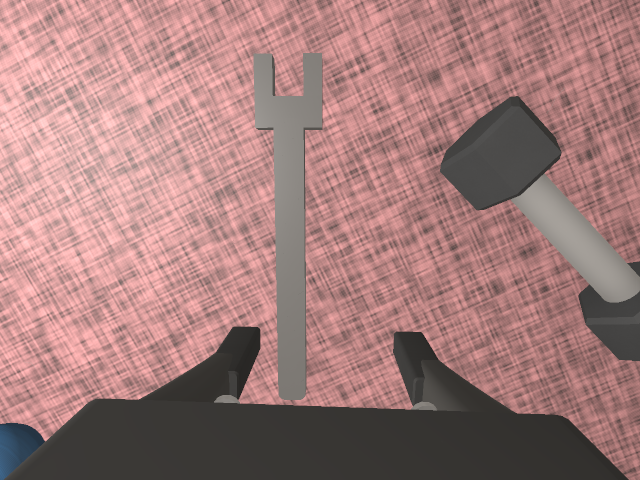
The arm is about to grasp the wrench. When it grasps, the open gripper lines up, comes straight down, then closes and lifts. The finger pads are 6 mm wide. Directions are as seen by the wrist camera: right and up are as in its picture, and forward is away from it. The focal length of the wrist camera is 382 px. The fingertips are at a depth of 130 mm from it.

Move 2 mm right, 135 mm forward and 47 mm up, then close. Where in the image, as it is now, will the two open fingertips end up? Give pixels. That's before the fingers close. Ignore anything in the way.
(294, 220) and (359, 221)

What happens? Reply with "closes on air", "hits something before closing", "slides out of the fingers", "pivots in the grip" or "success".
hits something before closing

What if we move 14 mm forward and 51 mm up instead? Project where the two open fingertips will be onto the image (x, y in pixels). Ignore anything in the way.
(266, 193) and (386, 196)

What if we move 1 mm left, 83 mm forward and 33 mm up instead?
(281, 240) and (362, 242)

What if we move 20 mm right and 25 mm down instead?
(319, 412) and (452, 417)

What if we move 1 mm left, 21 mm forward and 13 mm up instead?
(266, 290) and (380, 294)

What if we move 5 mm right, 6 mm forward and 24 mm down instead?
(278, 400) and (404, 404)

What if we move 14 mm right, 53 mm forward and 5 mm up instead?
(307, 299) and (402, 302)

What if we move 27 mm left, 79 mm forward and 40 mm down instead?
(233, 375) and (315, 377)

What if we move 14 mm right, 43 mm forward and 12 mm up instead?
(305, 287) and (405, 290)
